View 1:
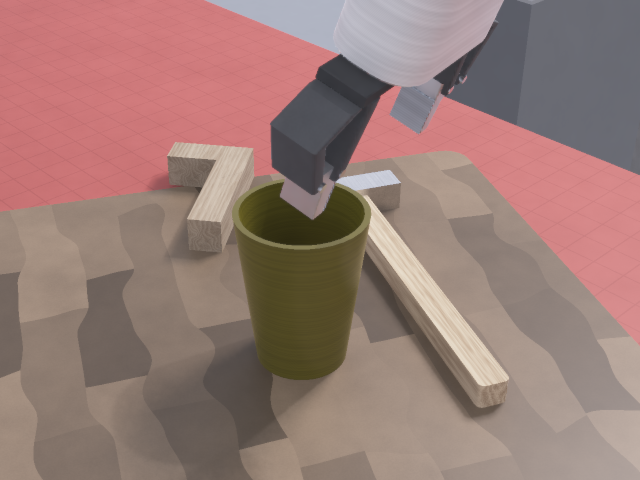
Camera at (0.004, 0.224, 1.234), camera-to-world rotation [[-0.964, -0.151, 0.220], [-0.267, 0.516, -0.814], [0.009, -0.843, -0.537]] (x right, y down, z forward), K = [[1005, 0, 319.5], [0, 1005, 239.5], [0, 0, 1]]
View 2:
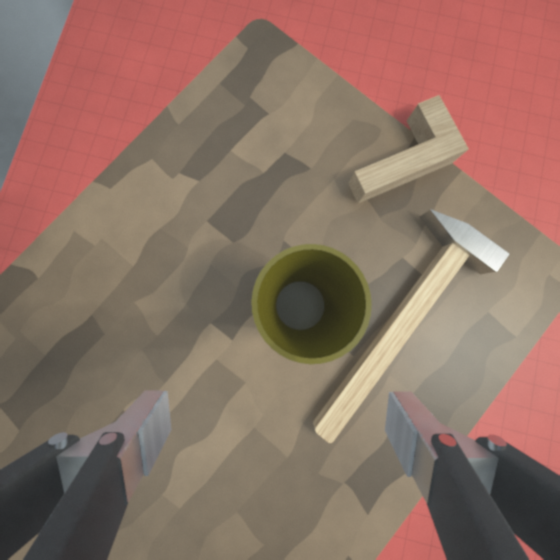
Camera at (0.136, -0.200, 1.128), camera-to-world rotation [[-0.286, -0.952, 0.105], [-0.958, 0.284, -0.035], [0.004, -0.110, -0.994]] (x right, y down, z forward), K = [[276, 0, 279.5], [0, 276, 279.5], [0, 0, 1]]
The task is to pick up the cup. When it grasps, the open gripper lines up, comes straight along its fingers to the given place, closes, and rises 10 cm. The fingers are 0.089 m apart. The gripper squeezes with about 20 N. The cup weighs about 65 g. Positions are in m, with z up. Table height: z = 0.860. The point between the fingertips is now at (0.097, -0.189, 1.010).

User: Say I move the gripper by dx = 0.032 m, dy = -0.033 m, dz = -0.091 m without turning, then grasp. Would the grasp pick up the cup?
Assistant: Yes
